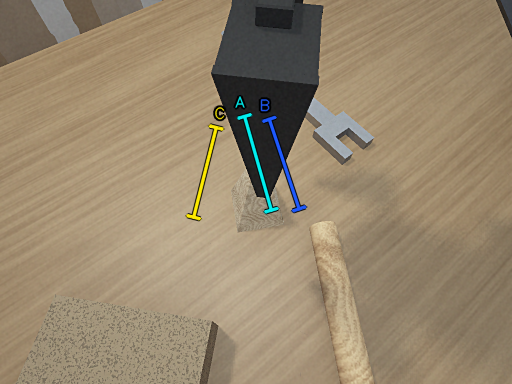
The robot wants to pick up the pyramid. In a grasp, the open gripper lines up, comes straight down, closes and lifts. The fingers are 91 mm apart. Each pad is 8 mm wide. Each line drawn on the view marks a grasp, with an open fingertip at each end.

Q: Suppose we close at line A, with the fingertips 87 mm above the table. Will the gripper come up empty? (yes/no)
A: no
